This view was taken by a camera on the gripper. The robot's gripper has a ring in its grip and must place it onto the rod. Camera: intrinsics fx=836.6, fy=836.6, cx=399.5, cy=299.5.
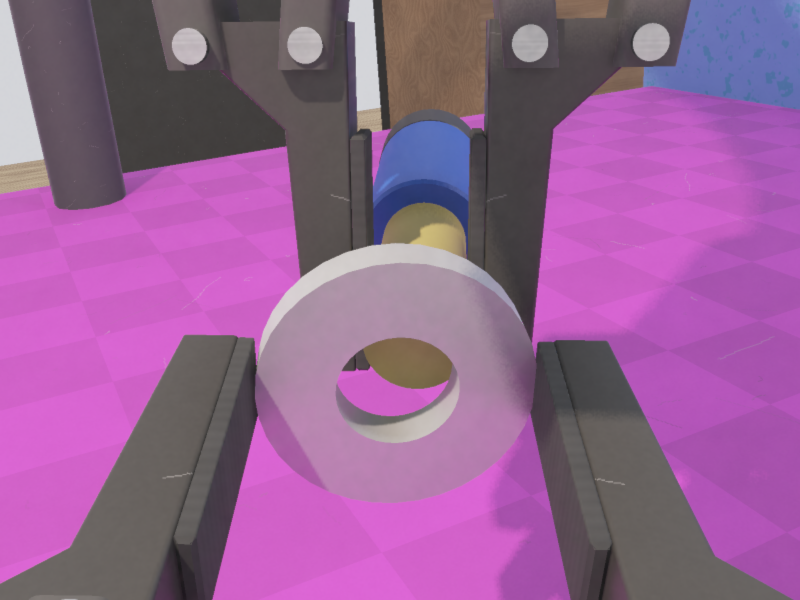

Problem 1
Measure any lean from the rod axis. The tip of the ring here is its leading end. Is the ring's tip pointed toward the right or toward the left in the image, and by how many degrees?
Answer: Toward the left, 9°

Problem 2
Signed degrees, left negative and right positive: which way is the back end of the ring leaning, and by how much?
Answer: +9°

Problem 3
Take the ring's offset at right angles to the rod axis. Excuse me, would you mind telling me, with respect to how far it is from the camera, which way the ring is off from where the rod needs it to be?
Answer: Too far from the camera

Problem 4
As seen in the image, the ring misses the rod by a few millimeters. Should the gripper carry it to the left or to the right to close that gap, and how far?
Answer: To the right, 2.6 mm

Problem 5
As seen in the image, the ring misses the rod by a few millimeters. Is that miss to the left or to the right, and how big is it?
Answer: To the left, 2.6 mm
